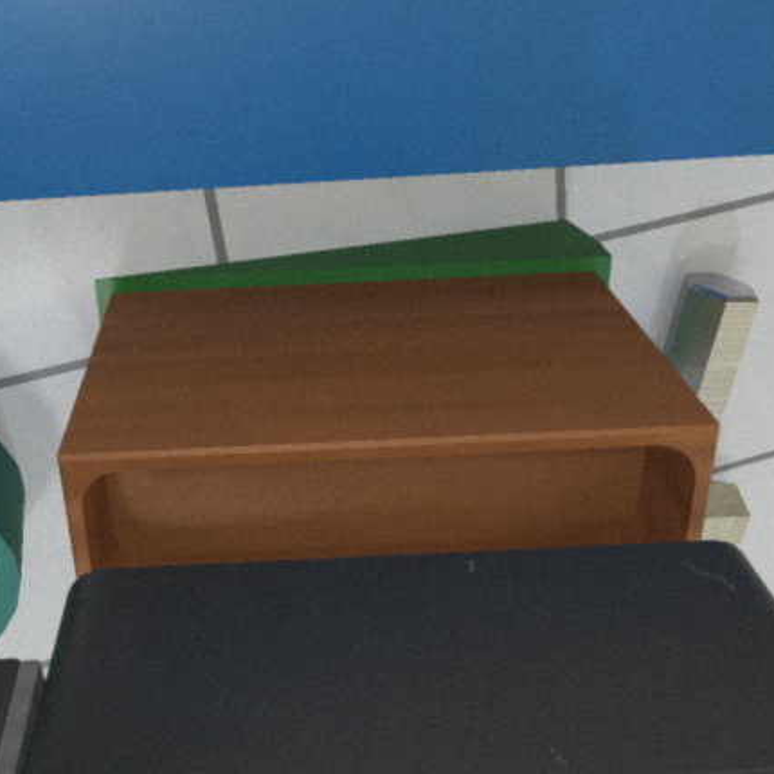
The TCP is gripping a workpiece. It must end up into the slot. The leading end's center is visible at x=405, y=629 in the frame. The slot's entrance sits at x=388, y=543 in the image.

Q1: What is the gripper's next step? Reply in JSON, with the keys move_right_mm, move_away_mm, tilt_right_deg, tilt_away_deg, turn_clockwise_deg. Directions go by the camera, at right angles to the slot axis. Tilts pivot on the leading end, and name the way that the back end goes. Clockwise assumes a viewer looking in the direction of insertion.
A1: {"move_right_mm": 0.0, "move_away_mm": 0.0, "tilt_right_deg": 0, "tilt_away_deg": 0, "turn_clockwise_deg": 0}
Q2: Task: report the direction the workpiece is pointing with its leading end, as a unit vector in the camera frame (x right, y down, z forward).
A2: [-0.02, -0.38, 0.93]
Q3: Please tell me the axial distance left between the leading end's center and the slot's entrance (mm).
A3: 9.7
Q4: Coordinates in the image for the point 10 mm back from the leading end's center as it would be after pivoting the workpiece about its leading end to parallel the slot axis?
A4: x=426, y=743
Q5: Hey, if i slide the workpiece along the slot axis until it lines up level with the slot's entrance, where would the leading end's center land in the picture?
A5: x=388, y=543
